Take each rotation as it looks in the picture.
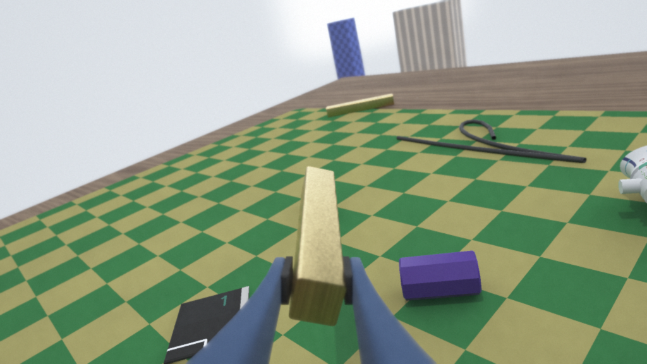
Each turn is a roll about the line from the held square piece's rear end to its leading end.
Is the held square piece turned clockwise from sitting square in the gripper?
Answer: yes
